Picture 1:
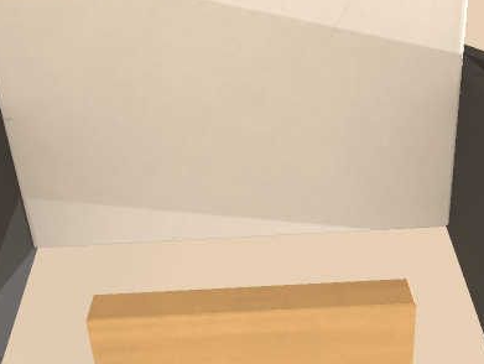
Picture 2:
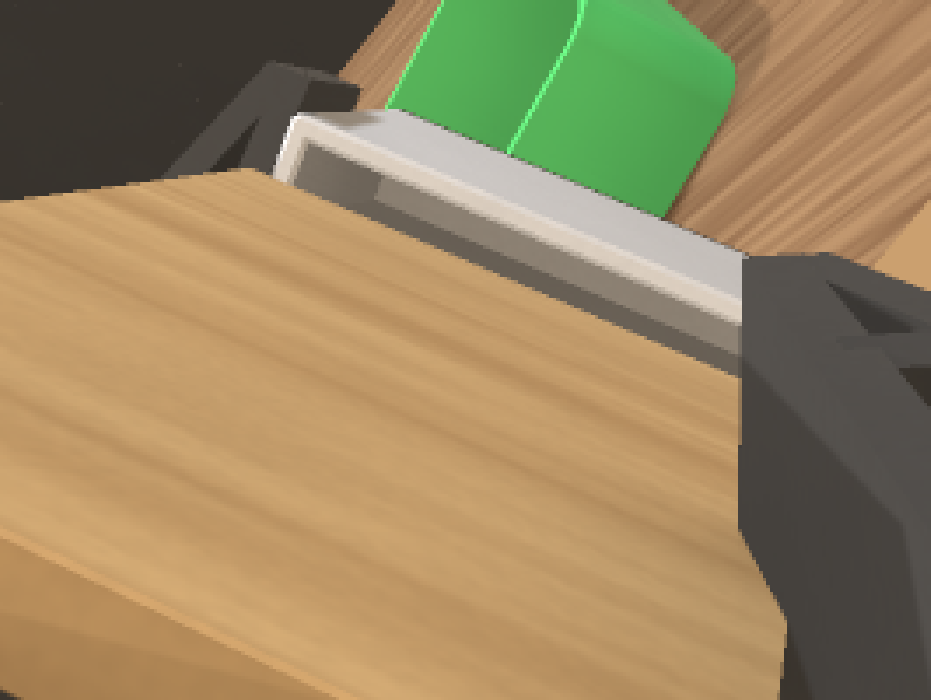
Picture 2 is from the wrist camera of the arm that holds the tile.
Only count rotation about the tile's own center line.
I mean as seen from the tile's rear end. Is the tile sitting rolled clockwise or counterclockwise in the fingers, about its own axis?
Clockwise
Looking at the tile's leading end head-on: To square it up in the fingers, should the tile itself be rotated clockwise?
Yes
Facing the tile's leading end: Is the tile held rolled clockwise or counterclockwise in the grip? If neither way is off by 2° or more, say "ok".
Counterclockwise
